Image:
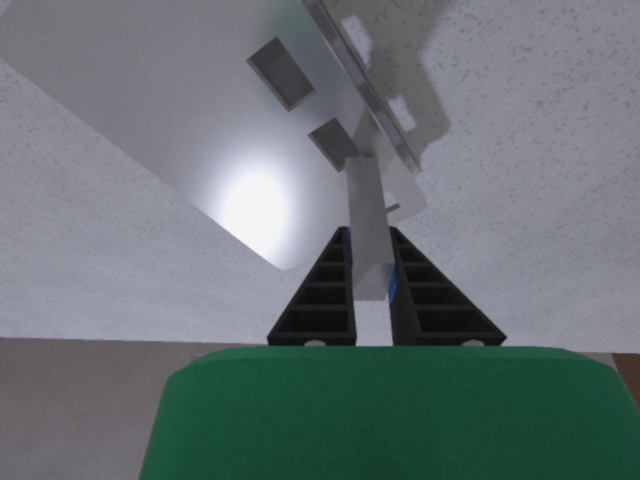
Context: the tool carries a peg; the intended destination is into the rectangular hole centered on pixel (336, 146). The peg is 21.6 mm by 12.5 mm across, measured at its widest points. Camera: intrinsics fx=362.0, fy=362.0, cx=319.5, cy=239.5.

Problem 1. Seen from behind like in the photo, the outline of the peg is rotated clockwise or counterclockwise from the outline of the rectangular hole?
clockwise
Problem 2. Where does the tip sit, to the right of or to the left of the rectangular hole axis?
Right
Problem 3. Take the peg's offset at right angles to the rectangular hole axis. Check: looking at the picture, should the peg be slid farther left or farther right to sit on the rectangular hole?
Farther left
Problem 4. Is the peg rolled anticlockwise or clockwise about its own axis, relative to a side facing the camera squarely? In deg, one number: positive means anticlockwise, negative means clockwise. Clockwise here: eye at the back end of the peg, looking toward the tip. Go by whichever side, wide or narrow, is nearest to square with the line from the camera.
-9
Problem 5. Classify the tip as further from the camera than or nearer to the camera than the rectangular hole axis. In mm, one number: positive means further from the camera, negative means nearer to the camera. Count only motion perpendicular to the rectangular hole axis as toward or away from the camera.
15
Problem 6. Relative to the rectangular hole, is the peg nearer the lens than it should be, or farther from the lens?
Farther
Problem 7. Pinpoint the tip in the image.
(358, 179)
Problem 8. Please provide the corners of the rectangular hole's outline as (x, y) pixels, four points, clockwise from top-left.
(306, 134), (335, 117), (365, 158), (338, 172)
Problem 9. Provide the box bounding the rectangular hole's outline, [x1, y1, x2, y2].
[306, 117, 365, 172]
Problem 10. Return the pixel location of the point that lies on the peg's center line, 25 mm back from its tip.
(363, 223)
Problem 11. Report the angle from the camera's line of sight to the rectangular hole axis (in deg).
35 deg
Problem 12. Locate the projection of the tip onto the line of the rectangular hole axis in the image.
(337, 149)
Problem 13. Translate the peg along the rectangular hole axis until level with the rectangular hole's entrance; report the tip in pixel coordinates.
(358, 176)
